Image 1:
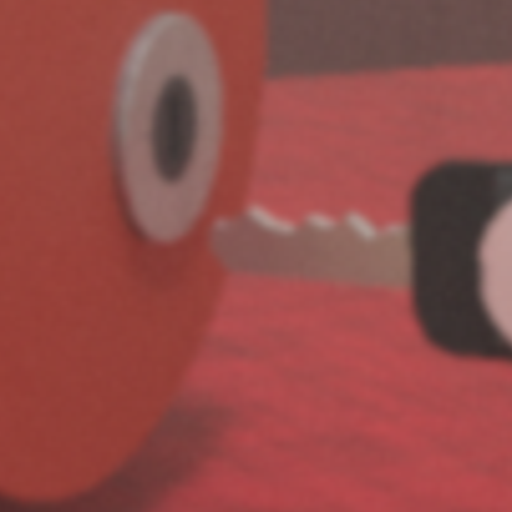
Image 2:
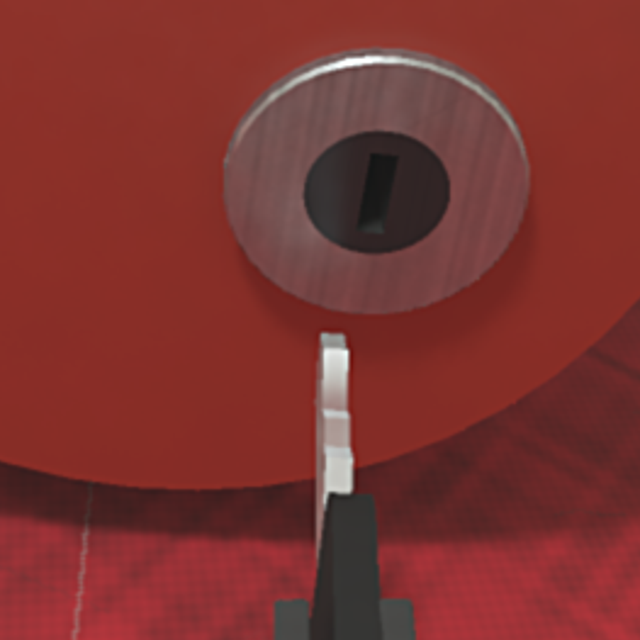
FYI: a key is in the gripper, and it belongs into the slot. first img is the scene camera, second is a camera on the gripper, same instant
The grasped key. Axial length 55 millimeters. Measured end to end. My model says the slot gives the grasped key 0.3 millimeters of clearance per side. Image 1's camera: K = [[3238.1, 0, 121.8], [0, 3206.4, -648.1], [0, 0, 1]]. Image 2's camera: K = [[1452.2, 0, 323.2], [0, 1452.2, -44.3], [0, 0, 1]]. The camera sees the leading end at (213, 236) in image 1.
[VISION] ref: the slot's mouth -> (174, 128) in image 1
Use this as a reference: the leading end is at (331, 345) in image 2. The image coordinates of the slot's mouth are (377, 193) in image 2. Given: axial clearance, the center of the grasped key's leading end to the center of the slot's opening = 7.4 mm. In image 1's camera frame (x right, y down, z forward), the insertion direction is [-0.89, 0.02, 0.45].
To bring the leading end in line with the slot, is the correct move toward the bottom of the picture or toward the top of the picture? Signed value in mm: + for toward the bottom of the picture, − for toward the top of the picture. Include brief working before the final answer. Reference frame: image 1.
Leading end at (213, 236), slot at (174, 128)
Gap along the axis ≈ 7.4 mm
Pushed straight in, it lands at (164, 231)
Its miss has a component of 103.3 px toward the bottom of the picture
Scale that way ≈ 7.45 px/mm
Offset = 103.3 / 7.45 = 13.9 mm
=> -13.9
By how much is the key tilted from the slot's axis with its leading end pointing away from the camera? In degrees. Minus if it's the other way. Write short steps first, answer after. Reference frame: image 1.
Leading end at (213, 236)
30 mm back along its center line: (417, 253)
If it were straight, that would be at (419, 259)
The difference has a component of 2.3 px nearer to the camera
At about 2.77 px/mm, that's 2.3 / 2.77 = 0.8 mm
Its tail end leans asin(0.8 / 30) = 2° that way, so its leading end points further from the camera
=> 2
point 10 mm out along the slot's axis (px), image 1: (240, 134)
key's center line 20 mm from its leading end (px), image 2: (334, 491)
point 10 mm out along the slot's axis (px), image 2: (383, 253)
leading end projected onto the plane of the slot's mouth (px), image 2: (328, 298)
